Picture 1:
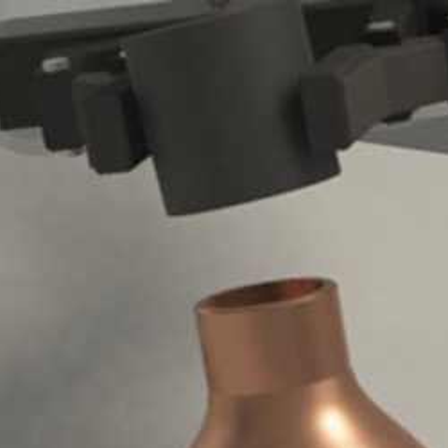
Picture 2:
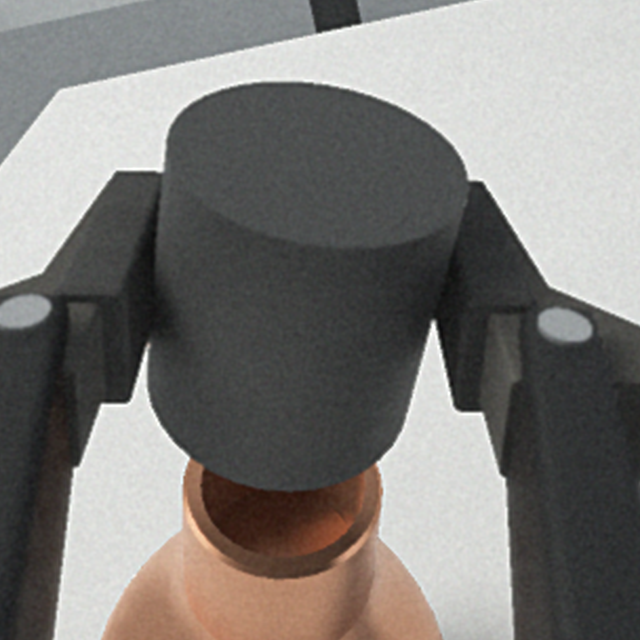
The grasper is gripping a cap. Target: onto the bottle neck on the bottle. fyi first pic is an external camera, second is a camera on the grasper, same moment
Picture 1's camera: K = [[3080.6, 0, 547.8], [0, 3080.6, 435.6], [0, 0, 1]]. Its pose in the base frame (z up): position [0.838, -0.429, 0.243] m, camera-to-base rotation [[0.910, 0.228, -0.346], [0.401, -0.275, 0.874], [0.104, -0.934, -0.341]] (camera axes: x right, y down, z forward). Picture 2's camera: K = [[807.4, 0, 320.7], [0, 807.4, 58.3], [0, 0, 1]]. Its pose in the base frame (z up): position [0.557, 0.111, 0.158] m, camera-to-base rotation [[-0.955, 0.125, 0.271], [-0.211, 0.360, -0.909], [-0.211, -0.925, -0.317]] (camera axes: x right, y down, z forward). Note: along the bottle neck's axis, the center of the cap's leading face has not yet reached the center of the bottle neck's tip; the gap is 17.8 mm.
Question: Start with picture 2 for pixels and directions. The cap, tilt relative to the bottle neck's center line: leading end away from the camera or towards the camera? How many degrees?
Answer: 2.4 degrees away
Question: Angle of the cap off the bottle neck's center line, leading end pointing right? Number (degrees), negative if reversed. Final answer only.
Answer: -5.5
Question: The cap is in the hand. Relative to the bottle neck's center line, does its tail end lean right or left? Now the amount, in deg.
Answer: 5.5 degrees right
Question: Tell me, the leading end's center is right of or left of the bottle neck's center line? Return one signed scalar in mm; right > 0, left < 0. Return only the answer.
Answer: -1
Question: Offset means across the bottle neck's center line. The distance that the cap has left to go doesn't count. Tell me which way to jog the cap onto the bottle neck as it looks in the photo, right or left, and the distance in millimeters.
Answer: Right, 1 millimeter
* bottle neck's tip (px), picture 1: (265, 293)
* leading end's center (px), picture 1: (254, 194)
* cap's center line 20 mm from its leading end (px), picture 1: (226, 83)
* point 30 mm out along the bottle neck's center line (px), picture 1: (236, 127)
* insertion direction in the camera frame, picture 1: [0.15, 0.96, 0.23]
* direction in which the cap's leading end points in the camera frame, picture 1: [0.23, 0.96, 0.17]
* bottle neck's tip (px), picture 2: (283, 479)
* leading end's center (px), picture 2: (279, 373)
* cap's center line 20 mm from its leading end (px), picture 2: (303, 240)
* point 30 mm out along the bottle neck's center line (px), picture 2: (293, 290)
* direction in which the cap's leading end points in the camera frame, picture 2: [-0.15, 0.90, 0.41]
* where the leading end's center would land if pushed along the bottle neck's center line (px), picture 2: (274, 479)
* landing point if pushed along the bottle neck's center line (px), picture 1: (271, 292)
